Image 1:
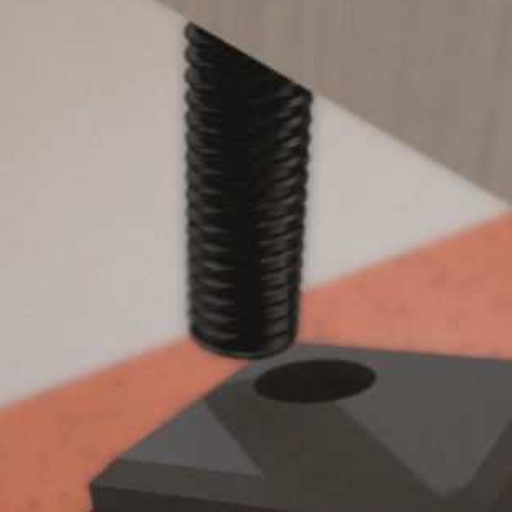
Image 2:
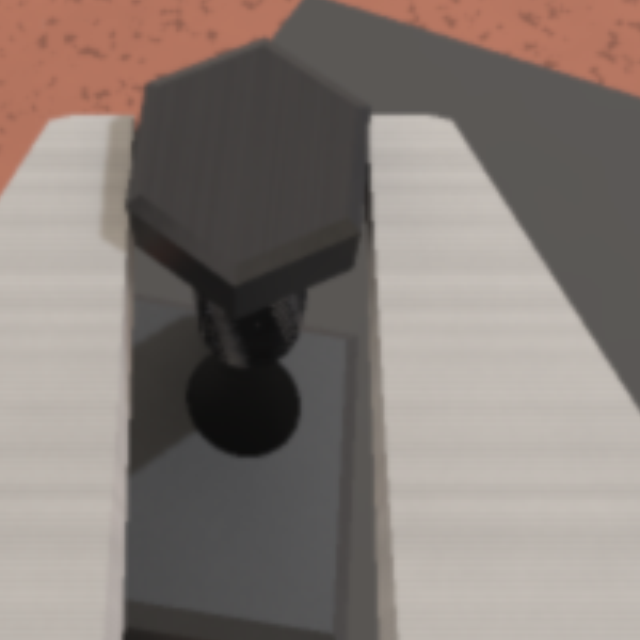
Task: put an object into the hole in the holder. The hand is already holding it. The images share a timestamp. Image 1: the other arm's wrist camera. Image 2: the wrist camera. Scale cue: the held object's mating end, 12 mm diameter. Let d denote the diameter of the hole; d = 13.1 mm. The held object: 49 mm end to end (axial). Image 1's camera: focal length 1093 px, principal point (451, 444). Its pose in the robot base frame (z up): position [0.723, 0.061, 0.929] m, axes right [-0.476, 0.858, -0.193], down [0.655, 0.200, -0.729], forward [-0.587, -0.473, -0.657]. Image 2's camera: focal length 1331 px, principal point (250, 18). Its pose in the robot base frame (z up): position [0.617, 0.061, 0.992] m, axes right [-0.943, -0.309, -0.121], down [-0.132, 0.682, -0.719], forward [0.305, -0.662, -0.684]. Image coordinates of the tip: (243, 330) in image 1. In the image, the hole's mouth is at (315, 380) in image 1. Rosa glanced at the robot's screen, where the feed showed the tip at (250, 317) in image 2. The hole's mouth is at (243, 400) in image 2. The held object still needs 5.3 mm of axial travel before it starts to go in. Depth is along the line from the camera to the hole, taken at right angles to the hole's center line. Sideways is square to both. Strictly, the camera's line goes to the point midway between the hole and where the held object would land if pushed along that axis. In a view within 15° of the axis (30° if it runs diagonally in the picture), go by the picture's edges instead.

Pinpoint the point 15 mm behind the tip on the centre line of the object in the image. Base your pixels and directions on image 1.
(246, 201)
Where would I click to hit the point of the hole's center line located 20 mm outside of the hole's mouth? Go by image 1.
(299, 190)
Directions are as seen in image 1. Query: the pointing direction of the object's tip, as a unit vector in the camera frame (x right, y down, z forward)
[-0.14, 0.77, 0.62]
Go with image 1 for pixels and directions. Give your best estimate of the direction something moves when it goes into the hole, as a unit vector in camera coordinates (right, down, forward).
[0.03, 0.91, 0.41]
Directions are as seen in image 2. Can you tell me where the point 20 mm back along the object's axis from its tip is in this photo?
(250, 261)
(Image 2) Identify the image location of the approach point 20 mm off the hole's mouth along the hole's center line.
(285, 315)
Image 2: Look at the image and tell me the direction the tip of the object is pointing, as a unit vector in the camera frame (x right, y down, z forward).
[0.00, 0.47, 0.88]
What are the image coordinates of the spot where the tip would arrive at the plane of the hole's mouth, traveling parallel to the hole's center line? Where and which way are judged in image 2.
(240, 339)
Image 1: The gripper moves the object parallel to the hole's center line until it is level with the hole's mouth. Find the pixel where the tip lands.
(248, 377)
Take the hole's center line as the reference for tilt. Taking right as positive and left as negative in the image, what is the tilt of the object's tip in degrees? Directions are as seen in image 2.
6°
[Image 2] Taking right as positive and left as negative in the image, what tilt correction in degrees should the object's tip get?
-6°
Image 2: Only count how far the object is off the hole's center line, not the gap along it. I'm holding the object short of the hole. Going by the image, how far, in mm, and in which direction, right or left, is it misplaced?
3.2 mm, left
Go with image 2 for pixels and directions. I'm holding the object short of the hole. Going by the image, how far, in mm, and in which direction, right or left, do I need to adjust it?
3.2 mm, right
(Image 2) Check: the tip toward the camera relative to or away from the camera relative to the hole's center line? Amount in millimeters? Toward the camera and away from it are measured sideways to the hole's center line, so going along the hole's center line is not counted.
6.7 mm away
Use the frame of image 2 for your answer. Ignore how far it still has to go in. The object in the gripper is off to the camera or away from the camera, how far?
Away from the camera, 6.7 mm.
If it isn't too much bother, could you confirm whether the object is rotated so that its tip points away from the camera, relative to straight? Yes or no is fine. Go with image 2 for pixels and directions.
Yes
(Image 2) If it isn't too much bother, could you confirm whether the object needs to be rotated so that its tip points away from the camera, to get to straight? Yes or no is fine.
No
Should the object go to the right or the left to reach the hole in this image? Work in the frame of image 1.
The right
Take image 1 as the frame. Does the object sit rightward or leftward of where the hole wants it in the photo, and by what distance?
Leftward, 7.0 mm
